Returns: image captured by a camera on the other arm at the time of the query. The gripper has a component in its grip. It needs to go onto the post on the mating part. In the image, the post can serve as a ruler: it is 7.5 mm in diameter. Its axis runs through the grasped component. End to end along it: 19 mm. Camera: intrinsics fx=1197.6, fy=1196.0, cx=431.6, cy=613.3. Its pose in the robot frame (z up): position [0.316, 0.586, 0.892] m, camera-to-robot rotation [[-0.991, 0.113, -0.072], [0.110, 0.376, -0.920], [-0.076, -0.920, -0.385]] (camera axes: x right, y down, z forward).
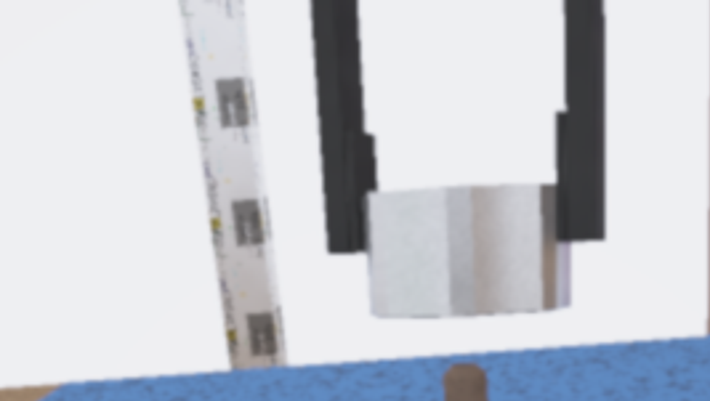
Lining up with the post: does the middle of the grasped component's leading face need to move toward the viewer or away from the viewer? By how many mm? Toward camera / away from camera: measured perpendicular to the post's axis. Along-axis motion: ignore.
Hard to tell from this view: probably between 3.0 mm toward and 7.0 mm away. A closer look or another angle would help.
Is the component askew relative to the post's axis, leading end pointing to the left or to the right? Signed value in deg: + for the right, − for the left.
-2
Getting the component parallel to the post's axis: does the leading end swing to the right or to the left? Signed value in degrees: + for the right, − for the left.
2
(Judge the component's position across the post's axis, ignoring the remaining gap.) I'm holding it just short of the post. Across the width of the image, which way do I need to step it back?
To the left.
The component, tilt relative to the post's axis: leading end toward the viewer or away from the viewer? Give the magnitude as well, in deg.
toward, 6°
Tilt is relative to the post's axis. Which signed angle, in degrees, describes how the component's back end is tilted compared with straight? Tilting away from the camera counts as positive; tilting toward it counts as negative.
+6°
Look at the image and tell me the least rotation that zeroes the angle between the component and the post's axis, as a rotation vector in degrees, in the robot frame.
[-6, 2, 0]
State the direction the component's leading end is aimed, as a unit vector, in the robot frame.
[0.04, 0.10, -0.99]
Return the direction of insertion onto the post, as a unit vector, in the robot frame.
[0.00, 0.00, -1.00]
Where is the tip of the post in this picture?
(464, 364)
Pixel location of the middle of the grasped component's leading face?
(469, 312)
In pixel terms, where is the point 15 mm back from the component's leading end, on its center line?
(465, 216)
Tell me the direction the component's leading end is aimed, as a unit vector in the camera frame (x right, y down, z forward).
[0.05, 0.96, 0.28]
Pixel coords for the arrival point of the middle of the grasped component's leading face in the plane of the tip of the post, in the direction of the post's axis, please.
(472, 364)
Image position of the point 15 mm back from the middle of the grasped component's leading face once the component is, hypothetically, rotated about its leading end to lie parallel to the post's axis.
(463, 217)
